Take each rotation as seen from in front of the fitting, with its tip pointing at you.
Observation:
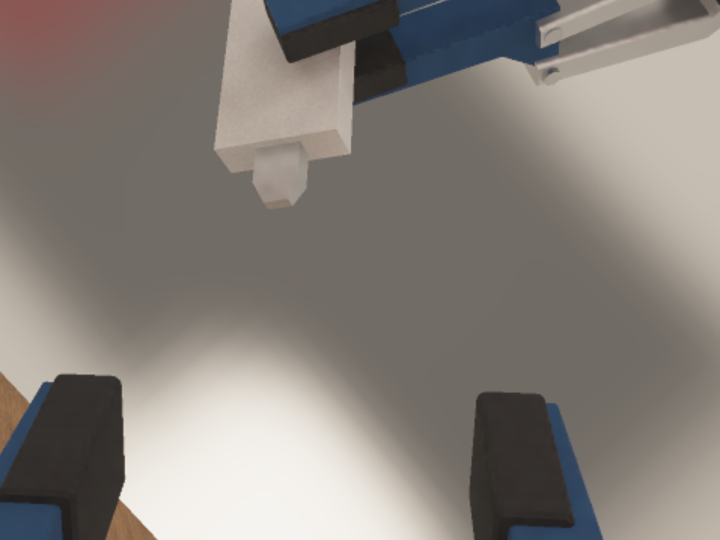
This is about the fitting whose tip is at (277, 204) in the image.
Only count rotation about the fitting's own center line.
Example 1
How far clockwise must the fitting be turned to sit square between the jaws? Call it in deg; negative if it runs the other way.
12
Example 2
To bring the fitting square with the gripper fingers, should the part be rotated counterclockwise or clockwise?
clockwise
